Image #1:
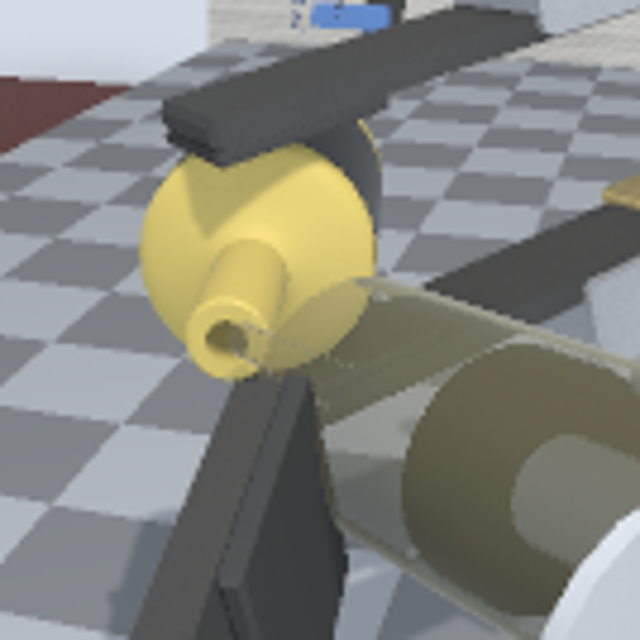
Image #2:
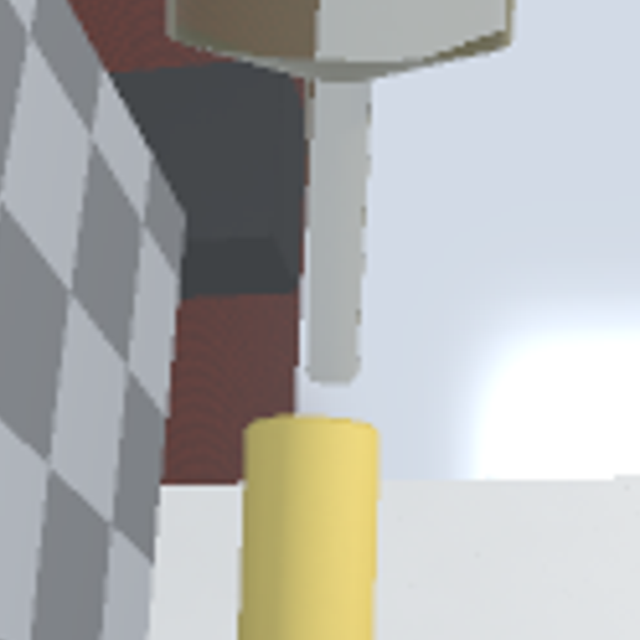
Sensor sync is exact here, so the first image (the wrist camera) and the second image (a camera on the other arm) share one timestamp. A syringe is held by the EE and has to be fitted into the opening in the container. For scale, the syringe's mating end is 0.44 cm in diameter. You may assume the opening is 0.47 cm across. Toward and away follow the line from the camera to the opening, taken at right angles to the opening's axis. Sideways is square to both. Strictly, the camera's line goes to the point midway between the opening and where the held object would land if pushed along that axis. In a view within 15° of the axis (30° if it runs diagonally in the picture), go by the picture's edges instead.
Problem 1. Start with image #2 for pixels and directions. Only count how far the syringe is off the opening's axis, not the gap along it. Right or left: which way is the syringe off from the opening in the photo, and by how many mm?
Right, 1 mm
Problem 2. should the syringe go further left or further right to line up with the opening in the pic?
further left
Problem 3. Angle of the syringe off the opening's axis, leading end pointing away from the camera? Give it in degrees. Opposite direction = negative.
34
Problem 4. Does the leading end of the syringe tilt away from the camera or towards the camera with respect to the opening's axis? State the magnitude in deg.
34 deg away
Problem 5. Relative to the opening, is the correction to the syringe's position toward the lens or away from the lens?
Away from the lens
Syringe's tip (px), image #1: (242, 338)
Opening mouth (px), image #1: (226, 341)
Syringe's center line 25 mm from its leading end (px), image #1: (366, 400)
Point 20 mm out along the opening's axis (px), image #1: (199, 420)
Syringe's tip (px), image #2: (332, 375)
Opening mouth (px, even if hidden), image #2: (313, 426)
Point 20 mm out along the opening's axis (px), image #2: (323, 160)
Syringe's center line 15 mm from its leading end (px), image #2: (337, 166)
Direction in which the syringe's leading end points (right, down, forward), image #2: [-0.02, 0.89, 0.46]
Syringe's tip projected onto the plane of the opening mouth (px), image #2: (330, 421)
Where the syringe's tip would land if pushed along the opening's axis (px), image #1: (246, 327)
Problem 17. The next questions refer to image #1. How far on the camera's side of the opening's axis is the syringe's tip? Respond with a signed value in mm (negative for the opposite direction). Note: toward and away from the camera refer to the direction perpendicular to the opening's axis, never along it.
2
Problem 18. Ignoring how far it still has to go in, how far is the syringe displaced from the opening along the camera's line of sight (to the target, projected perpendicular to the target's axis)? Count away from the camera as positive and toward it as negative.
-2 mm
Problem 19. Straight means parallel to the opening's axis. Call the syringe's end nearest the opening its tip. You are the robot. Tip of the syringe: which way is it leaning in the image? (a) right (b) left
b
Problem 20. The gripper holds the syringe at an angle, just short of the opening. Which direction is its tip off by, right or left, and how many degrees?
Left, 29 degrees
